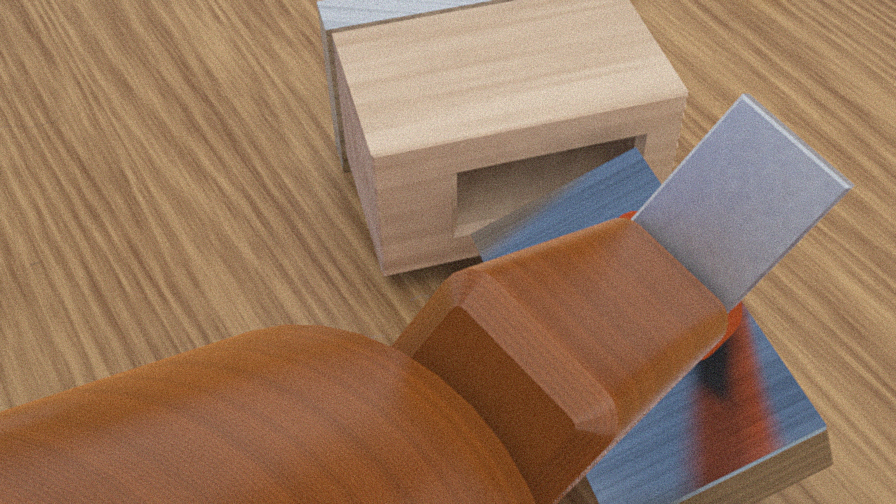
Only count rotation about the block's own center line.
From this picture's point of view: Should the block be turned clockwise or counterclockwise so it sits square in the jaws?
counterclockwise
